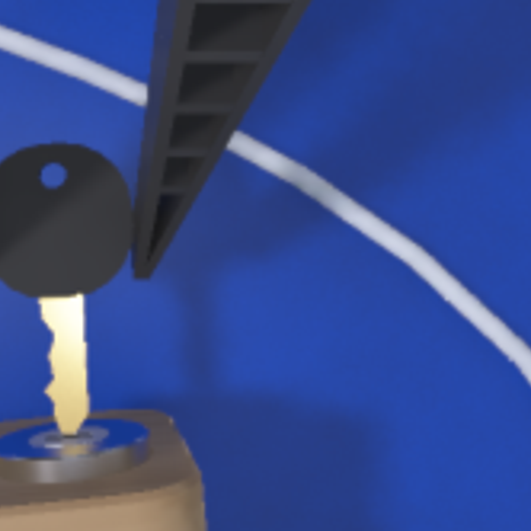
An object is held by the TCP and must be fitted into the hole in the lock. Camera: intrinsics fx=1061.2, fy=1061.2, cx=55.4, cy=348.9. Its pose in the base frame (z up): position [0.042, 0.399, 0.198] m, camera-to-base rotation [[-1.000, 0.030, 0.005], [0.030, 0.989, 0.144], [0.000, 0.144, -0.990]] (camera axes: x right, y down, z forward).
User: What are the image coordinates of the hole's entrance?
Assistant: (69, 436)
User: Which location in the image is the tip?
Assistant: (68, 432)
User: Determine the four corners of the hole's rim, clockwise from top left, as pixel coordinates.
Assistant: (46, 437), (91, 432), (92, 436), (46, 441)
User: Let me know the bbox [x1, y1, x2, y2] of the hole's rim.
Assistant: [46, 432, 92, 441]
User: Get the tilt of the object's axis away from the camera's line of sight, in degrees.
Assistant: 82
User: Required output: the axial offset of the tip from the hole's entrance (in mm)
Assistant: 0
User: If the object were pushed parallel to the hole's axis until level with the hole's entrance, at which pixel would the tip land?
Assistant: (68, 434)
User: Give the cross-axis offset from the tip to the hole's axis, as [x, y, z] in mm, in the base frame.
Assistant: [0.0, 0.0, 1.8]
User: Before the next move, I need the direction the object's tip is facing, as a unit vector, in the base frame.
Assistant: [-0.03, 1.00, 0.09]
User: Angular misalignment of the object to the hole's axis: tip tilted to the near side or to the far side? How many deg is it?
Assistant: 5° to the near side
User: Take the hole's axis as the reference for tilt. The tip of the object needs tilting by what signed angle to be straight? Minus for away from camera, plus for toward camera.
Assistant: -5°
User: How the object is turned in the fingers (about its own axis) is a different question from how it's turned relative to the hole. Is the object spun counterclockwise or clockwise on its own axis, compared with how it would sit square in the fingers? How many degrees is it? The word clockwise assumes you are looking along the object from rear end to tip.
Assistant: Hard to tell from this view: probably between 33° clockwise and 3° counterclockwise. I'd look again from closer, or from another side.
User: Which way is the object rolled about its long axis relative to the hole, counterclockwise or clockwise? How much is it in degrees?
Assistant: Can't tell exactly from this view: probably between 23° clockwise and 13° counterclockwise. I'd look again from closer, or from another side.
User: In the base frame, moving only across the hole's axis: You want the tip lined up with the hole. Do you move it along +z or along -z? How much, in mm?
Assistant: 2 mm +z
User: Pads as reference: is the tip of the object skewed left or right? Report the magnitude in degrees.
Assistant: 3° right
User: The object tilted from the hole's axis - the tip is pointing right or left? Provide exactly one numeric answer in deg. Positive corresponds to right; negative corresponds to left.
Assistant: -3
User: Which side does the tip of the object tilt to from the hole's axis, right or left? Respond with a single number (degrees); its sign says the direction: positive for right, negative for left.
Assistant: -3
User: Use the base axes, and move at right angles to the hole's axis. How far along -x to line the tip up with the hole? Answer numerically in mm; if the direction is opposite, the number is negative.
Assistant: 0
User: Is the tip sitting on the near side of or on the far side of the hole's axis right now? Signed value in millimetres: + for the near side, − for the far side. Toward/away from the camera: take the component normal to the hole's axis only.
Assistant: -2
